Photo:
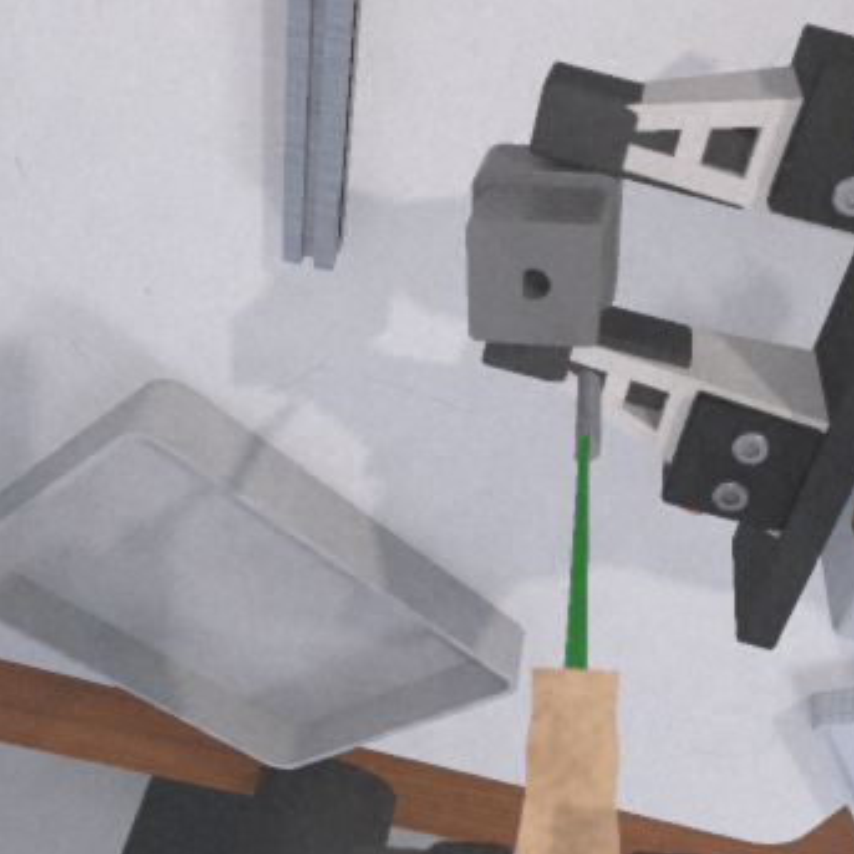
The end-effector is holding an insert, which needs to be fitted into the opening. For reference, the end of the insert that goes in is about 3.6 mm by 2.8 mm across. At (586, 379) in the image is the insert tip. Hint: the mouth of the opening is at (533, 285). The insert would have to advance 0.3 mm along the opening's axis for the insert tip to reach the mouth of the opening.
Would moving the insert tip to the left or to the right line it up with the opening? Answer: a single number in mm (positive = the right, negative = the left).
-8.4

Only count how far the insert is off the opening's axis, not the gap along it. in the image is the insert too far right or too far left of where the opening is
too far right

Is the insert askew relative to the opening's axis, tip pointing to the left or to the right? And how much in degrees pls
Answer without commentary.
left, 3 degrees

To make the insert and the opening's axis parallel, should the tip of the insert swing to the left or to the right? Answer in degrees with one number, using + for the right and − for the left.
3

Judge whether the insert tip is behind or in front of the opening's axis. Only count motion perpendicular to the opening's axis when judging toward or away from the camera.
behind

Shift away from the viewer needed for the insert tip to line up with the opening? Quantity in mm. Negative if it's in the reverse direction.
-10.7

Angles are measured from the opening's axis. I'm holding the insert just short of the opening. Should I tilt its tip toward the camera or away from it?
Away from the camera.

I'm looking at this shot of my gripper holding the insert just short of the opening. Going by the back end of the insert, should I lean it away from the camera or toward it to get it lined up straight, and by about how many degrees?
Toward the camera, 3°
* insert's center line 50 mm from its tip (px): (573, 718)
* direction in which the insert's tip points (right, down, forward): [0.06, -0.58, 0.81]
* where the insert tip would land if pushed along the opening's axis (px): (586, 378)
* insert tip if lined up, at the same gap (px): (532, 286)
